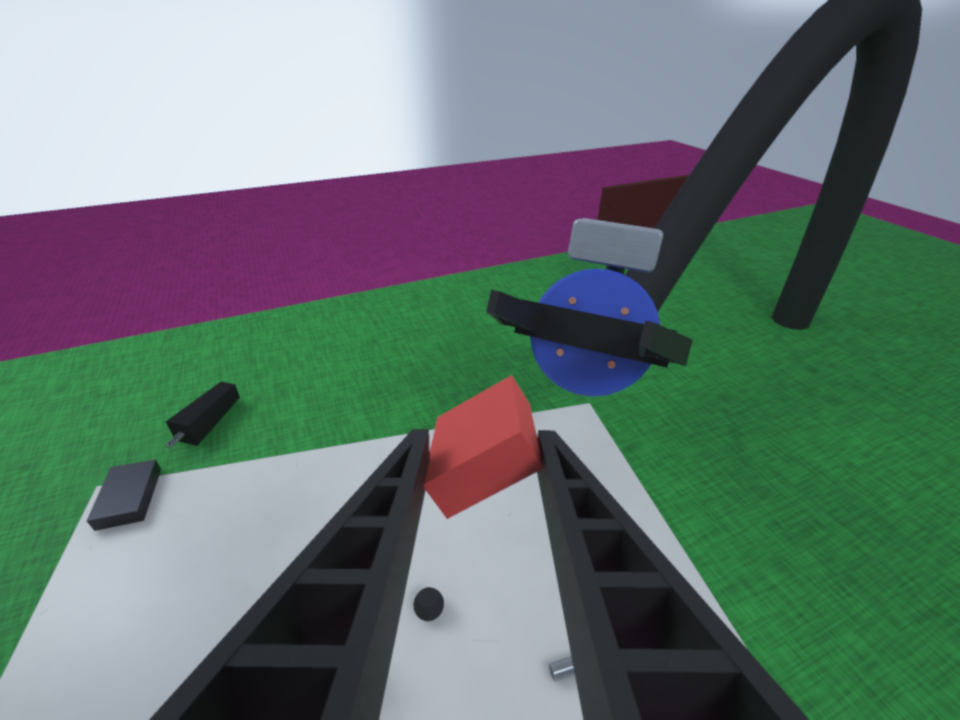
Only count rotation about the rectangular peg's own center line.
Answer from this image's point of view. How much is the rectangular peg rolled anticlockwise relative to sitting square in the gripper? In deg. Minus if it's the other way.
+32
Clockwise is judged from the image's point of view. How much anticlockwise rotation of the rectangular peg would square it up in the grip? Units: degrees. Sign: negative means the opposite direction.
-32
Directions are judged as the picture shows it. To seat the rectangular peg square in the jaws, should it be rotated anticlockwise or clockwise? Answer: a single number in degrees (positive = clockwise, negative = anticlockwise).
+32
